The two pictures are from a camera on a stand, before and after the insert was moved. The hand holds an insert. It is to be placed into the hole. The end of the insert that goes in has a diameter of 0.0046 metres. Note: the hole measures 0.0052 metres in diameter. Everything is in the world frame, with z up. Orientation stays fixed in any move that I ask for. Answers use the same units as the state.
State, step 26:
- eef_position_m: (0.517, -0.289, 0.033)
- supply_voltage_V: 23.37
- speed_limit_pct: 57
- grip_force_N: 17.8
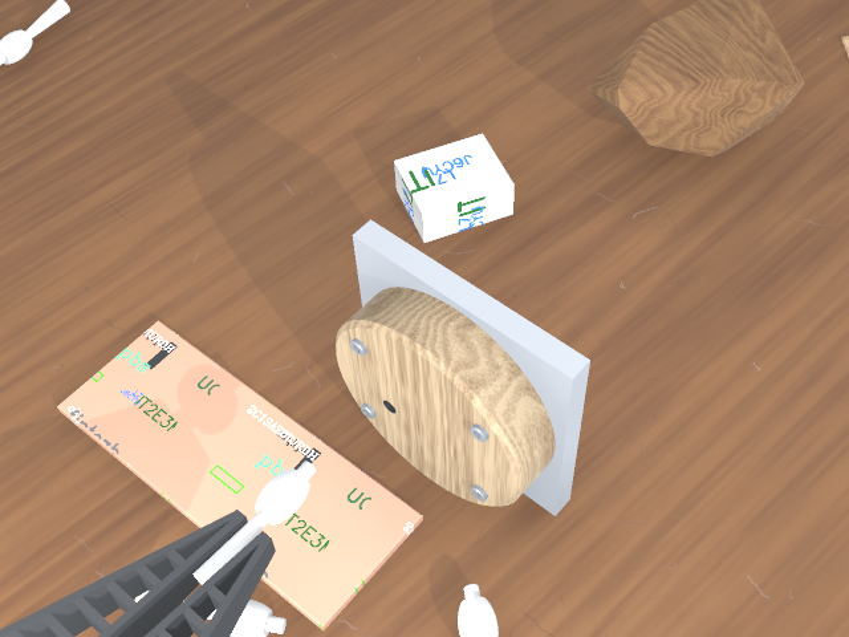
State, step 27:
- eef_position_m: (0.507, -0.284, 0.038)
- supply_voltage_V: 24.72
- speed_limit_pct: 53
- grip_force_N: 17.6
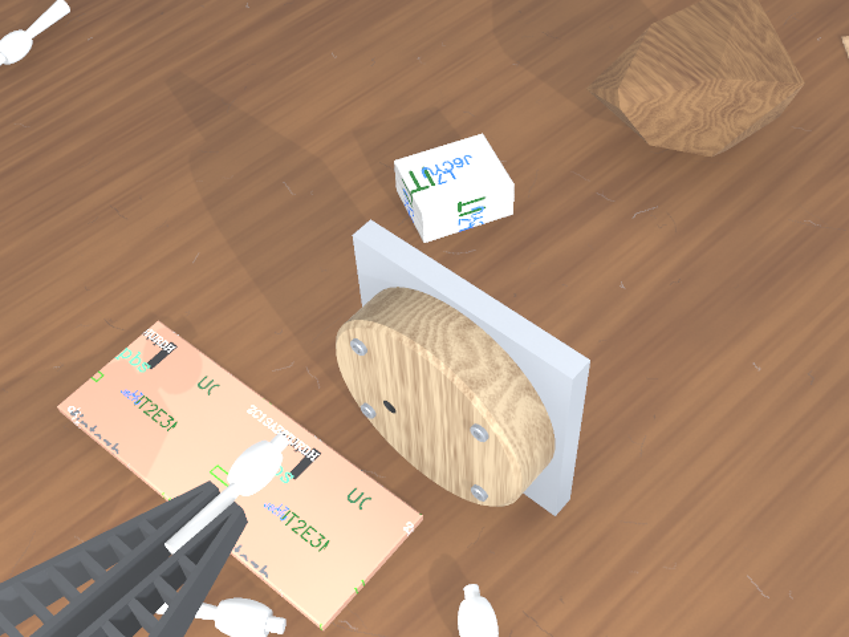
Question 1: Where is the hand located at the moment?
(0.507, -0.284, 0.038)

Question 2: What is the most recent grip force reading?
17.6 N
